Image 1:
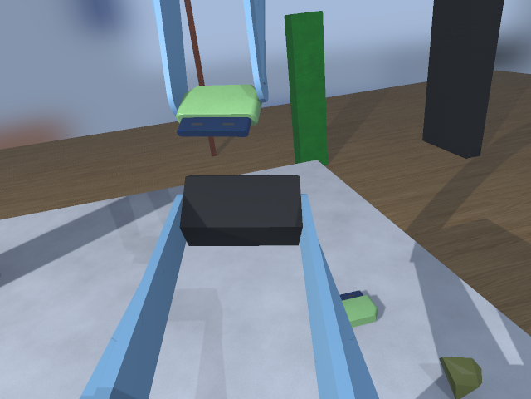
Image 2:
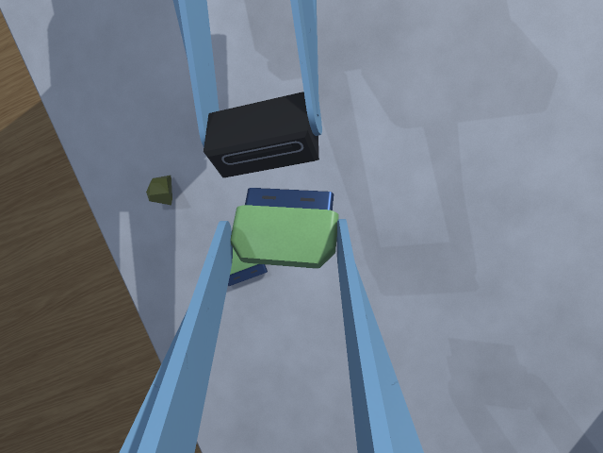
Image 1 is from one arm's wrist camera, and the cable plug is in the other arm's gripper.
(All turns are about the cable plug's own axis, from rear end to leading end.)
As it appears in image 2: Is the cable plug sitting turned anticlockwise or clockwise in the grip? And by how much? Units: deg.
Anticlockwise, 6 degrees
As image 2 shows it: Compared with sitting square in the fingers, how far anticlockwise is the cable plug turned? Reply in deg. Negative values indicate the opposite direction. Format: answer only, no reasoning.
6
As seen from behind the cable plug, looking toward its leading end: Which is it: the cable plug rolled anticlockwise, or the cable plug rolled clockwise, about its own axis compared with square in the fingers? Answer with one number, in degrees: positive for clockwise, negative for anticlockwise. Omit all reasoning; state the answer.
-6
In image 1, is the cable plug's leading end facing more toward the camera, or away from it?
Toward
